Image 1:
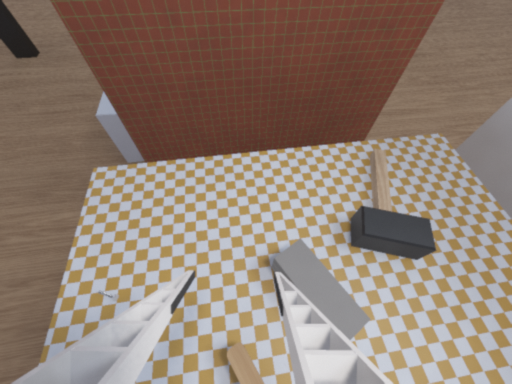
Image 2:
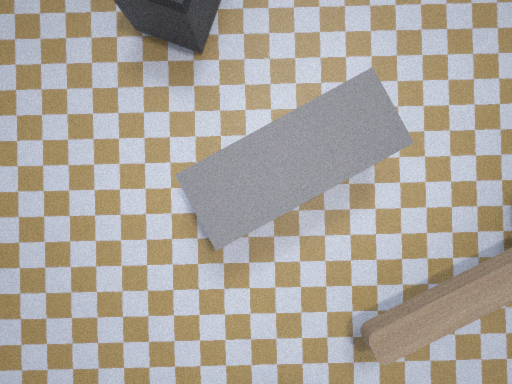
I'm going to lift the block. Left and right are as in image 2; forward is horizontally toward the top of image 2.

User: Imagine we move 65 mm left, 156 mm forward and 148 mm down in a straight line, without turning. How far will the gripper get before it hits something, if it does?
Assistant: All the way
